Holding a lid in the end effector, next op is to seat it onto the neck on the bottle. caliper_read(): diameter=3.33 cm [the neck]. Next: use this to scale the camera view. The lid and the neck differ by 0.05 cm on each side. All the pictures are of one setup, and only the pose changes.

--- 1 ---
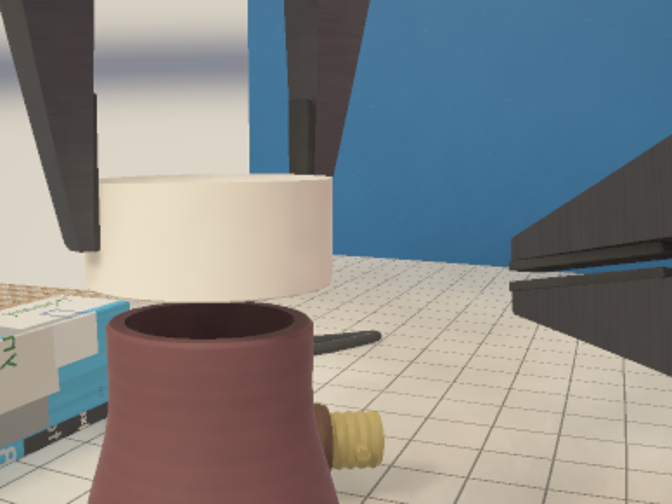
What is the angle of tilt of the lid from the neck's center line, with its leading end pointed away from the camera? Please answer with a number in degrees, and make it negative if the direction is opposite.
0
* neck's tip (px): (209, 319)

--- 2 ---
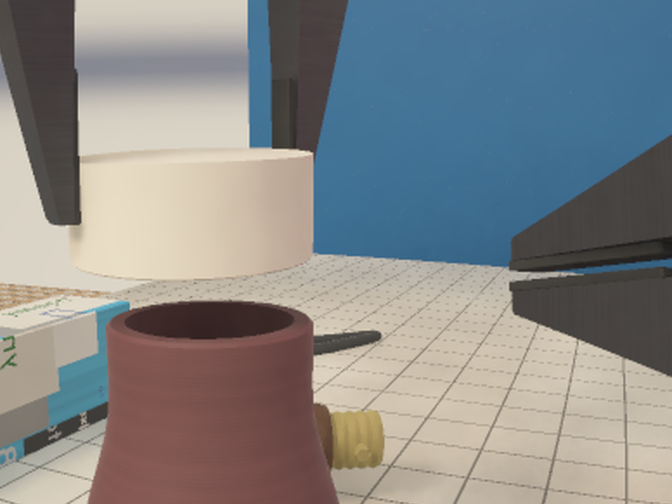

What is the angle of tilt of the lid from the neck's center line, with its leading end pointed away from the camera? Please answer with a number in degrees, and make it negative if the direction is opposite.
3
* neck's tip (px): (209, 319)

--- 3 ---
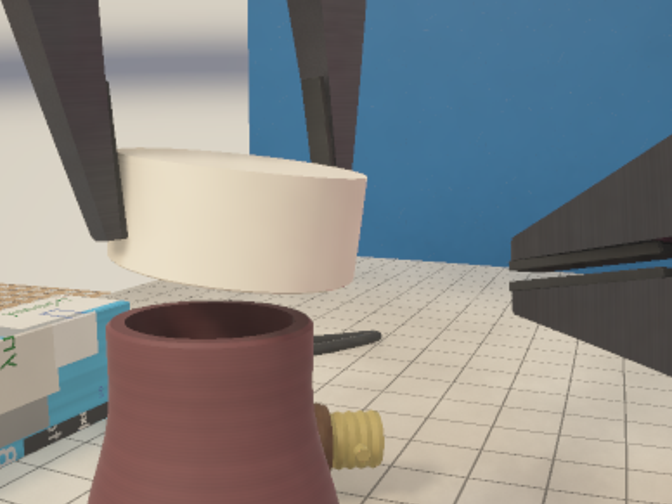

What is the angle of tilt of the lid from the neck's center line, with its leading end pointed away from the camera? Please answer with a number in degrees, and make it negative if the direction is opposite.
3
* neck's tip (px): (209, 319)
